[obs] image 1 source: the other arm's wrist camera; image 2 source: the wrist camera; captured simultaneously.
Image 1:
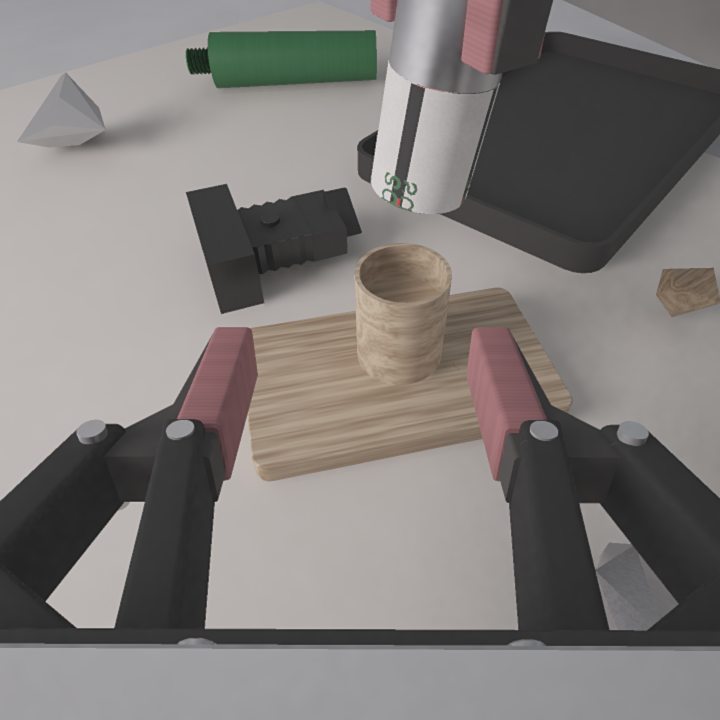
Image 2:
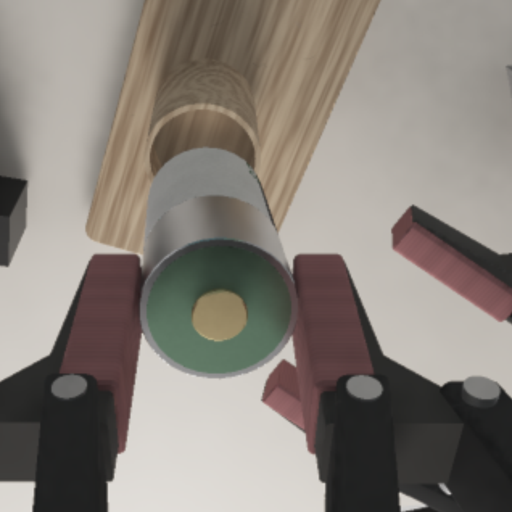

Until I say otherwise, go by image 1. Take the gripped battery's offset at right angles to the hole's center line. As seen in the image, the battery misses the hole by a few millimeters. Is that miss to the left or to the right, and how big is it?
To the right, 3.0 mm
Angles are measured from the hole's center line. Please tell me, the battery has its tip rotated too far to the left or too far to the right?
Too far to the left.
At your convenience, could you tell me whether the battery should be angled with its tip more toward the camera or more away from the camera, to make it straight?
Away
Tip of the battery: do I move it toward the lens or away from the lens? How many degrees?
Away from the lens, 2°
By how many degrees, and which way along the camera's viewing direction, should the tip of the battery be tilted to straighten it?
2° away from the camera
